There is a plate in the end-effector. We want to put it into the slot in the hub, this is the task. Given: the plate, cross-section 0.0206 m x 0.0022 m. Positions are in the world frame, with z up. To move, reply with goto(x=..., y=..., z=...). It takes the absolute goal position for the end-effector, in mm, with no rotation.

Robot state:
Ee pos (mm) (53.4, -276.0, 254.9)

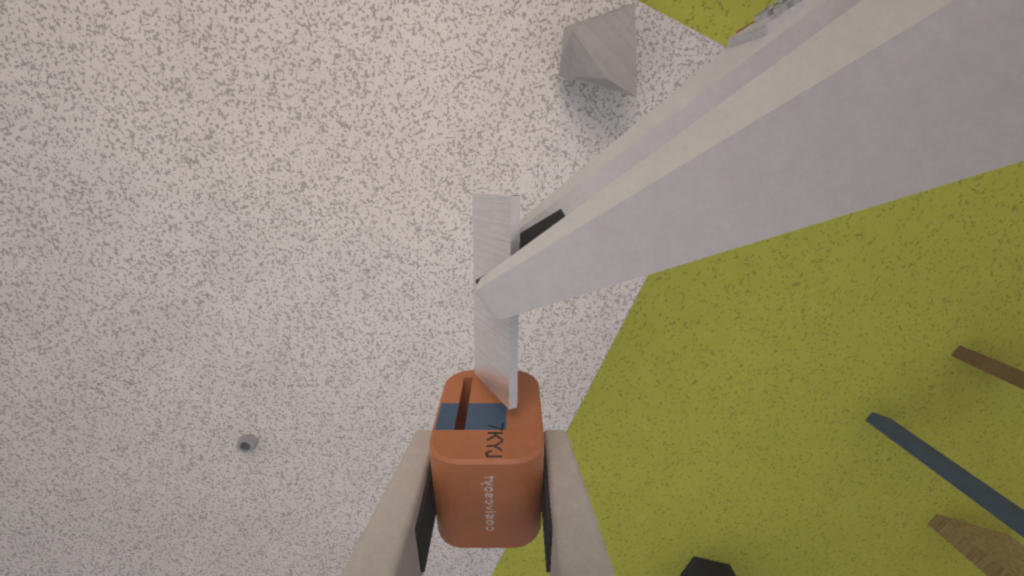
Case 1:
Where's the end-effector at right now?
(53.4, -276.0, 254.9)
